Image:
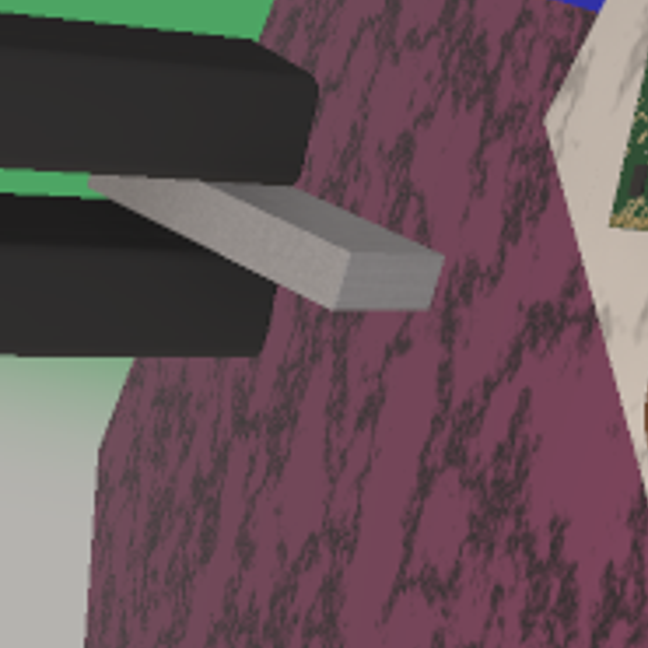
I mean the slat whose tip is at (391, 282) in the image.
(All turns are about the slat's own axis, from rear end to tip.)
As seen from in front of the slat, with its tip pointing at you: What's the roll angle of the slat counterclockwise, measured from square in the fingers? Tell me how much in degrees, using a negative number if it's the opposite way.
-7
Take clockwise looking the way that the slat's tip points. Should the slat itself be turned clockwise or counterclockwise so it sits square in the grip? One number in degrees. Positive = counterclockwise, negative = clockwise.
-7
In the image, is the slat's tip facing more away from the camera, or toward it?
toward
